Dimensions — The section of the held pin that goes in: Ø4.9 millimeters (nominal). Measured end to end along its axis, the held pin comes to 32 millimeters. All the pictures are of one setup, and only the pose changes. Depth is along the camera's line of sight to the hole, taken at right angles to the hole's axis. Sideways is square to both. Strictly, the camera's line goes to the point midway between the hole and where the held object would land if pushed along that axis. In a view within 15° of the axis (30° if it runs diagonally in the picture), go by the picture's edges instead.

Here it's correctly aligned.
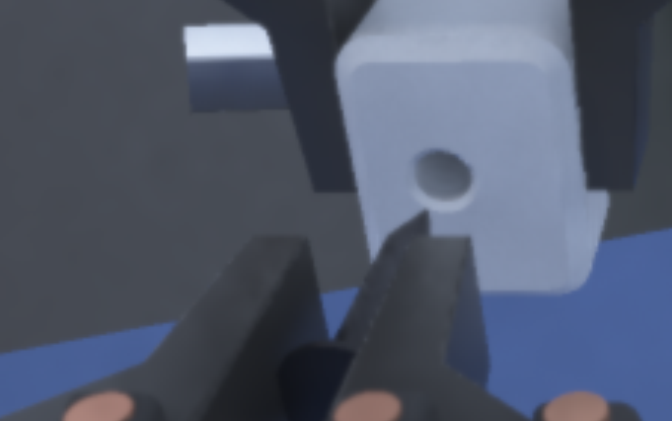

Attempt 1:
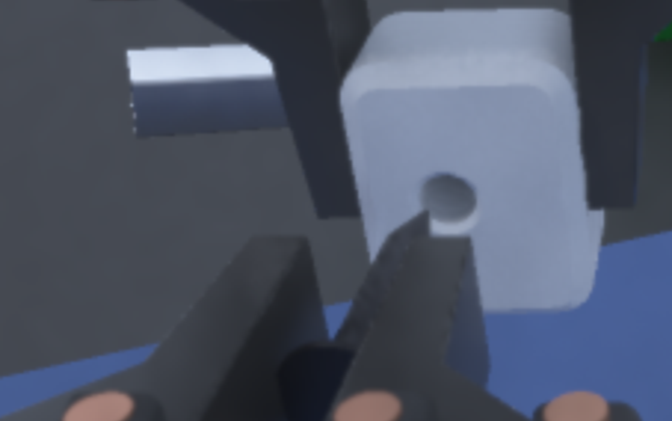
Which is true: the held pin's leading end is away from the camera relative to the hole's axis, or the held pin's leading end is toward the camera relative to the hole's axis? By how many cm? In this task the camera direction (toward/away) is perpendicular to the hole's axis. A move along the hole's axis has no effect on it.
toward, 0.31 cm

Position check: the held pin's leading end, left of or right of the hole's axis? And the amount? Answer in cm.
left, 0.17 cm

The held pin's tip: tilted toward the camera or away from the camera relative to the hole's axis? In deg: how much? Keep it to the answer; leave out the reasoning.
toward, 1.4°

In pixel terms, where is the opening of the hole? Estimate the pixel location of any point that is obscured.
(446, 203)

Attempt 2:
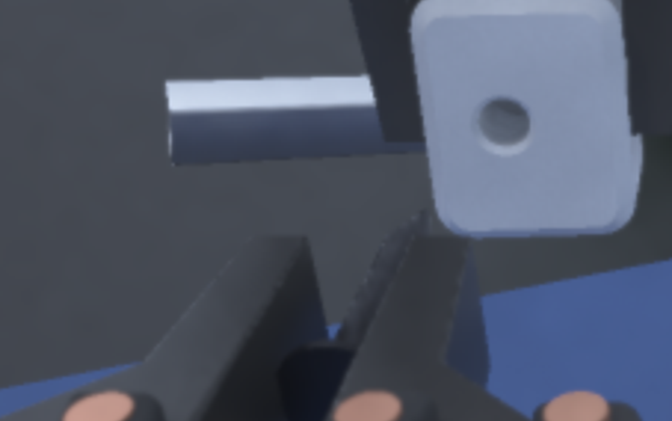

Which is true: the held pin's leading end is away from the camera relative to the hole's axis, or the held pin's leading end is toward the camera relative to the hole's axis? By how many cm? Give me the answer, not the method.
toward, 0.01 cm

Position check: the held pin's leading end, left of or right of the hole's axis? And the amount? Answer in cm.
left, 0.42 cm

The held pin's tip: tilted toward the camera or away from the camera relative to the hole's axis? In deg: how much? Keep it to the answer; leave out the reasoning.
toward, 4.6°

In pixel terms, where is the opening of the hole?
(503, 125)

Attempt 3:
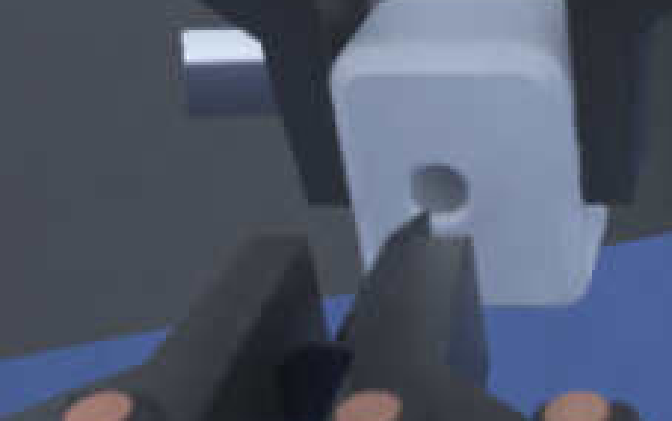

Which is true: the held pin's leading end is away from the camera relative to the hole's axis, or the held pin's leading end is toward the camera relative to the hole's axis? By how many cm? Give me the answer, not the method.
toward, 0.01 cm

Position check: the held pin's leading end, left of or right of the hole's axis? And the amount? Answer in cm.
left, 0.02 cm

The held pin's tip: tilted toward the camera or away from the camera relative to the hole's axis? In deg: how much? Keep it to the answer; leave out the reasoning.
0.0°

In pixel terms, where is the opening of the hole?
(437, 194)

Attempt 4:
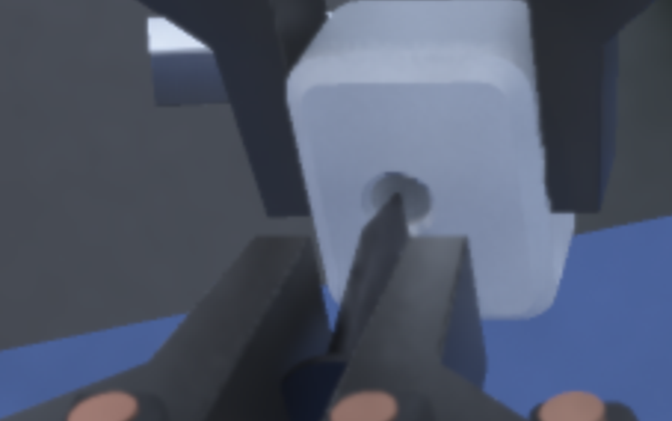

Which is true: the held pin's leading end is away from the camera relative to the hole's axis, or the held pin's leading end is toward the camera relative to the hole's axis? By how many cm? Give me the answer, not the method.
toward, 0.11 cm

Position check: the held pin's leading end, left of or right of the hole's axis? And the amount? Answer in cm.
left, 0.06 cm

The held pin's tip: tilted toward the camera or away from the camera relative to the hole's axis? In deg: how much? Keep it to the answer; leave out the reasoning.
toward, 2.3°

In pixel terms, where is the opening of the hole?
(399, 204)

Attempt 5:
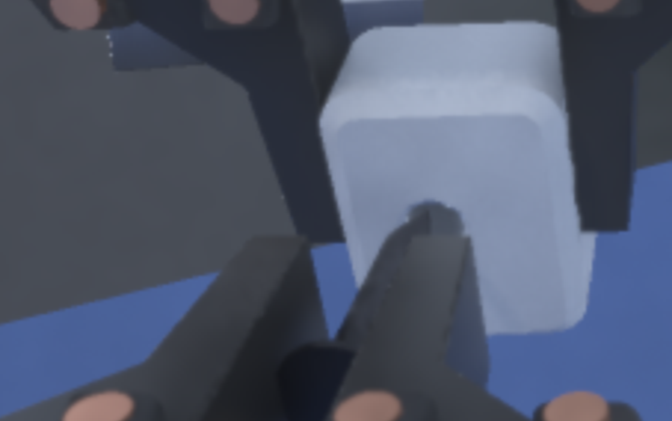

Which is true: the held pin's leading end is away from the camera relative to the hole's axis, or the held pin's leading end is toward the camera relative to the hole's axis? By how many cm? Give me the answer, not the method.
toward, 0.31 cm

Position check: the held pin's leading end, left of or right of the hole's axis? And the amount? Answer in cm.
left, 0.13 cm

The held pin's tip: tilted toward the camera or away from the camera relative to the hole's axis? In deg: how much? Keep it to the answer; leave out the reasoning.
away, 2.8°

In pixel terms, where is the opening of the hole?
(433, 231)

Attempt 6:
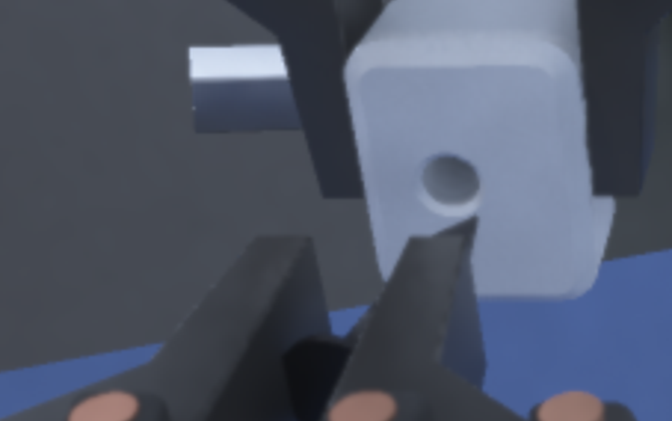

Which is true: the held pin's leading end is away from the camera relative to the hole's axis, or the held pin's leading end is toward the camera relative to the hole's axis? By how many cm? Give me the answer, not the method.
toward, 0.24 cm

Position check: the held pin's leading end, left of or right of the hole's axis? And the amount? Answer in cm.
right, 0.40 cm

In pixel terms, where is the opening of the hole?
(449, 185)

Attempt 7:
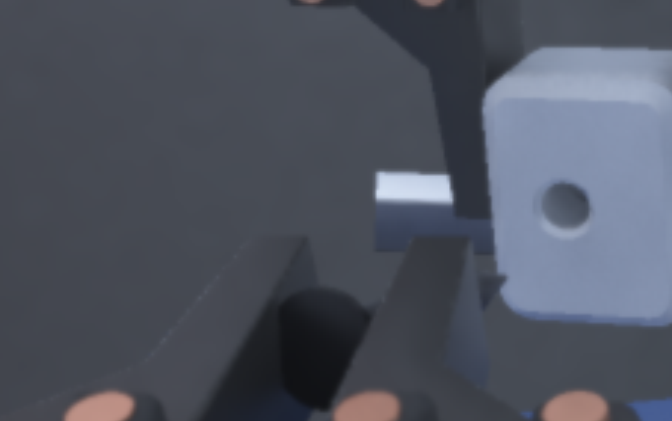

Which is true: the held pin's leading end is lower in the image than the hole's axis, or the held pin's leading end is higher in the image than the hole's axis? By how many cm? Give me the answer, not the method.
higher, 0.29 cm

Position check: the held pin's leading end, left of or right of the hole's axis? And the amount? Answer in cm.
right, 0.25 cm

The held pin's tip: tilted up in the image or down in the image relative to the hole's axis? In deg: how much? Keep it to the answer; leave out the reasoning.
down, 11.4°

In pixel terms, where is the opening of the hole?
(563, 208)
